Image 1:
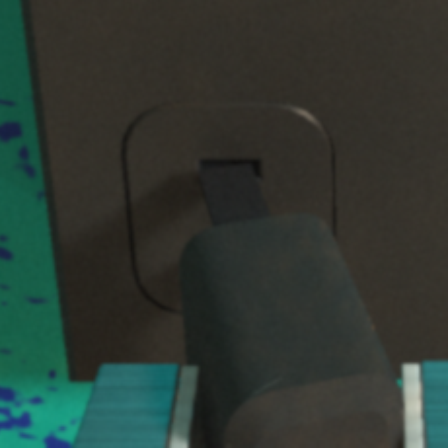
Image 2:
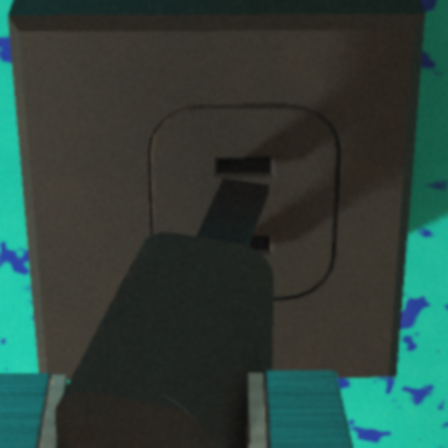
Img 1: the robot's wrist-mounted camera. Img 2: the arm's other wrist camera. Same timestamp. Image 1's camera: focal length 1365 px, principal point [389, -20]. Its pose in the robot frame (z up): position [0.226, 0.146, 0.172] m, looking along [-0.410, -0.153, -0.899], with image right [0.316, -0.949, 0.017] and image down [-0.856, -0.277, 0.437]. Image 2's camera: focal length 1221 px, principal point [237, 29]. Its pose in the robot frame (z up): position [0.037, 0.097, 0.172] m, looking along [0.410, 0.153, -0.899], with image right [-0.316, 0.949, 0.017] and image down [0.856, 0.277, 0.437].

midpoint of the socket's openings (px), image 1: [231, 213]
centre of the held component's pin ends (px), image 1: [226, 215]
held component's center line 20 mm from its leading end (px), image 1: [259, 315]
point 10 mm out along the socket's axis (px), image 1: [223, 264]
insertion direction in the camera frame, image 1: [-0.02, -0.44, 0.90]
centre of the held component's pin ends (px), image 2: [246, 223]
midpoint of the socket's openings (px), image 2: [244, 206]
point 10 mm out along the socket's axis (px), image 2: [245, 250]
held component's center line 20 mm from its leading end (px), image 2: [206, 320]
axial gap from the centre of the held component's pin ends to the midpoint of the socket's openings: 2.1 mm
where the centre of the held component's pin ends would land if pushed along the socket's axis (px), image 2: [246, 214]
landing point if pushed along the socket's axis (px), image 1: [228, 205]
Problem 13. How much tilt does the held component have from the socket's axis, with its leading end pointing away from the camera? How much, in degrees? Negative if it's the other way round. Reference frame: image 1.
4.6
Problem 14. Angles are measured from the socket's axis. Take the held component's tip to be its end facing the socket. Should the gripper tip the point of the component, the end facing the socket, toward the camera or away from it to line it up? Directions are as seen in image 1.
Toward the camera
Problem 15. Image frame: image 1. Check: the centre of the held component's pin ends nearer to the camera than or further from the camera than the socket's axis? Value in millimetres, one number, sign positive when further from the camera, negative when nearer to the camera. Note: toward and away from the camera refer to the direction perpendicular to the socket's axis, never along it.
-1.2
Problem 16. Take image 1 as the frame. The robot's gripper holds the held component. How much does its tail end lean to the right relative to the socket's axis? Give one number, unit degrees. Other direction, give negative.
14.9
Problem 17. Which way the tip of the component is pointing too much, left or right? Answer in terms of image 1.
It points too much to the left.
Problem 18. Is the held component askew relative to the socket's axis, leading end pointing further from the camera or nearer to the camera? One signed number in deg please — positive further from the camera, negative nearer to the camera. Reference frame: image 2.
-1.3
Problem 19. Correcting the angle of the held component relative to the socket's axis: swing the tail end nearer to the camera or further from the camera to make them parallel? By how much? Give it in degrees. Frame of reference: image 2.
1.3 degrees nearer
